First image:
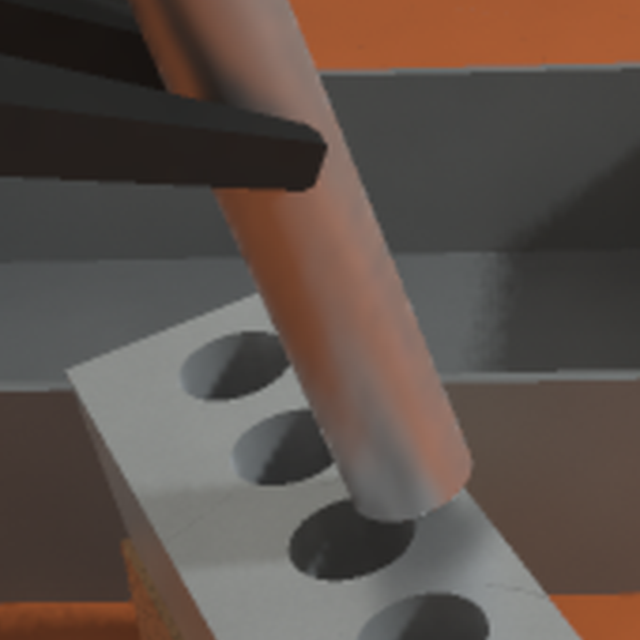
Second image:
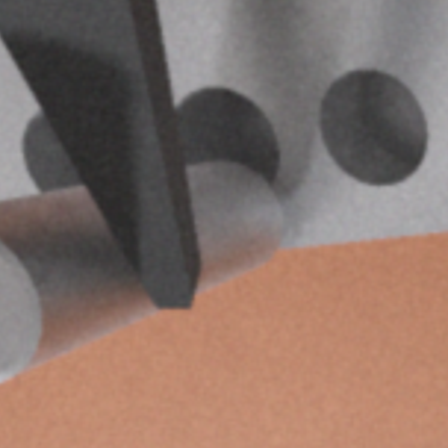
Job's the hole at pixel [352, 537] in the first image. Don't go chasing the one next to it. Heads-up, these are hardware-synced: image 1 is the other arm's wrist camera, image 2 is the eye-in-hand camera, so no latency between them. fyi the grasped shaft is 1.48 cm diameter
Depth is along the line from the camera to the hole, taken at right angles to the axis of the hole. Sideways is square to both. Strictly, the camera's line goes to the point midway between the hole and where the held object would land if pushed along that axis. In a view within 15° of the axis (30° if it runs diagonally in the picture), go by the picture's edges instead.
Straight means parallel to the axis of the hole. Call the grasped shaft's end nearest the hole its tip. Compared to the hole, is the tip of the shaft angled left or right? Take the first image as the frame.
Right.
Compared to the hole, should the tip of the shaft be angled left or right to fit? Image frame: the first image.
Left.
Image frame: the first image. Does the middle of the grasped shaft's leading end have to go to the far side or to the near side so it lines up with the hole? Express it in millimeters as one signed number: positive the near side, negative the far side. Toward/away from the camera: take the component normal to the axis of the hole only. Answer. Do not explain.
1
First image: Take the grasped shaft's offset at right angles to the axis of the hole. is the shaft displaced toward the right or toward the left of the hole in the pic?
toward the right
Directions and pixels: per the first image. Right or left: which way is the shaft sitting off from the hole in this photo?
right
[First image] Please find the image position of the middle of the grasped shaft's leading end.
(413, 483)
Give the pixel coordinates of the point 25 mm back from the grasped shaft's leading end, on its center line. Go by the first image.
(341, 314)
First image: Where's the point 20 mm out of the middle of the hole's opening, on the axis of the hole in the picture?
(310, 402)
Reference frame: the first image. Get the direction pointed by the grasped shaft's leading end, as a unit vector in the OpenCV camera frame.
[0.26, 0.74, 0.62]
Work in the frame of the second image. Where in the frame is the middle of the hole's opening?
(224, 145)
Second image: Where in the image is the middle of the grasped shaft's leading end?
(232, 216)
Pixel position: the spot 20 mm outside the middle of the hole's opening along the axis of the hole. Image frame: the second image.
(173, 170)
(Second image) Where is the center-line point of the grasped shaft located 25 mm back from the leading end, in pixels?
(168, 236)
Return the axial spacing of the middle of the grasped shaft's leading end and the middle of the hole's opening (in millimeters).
4
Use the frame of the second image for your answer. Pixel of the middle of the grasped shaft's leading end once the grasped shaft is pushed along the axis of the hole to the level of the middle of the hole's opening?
(241, 210)
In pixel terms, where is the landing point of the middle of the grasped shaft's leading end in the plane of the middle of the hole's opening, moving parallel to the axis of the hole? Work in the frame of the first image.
(420, 509)
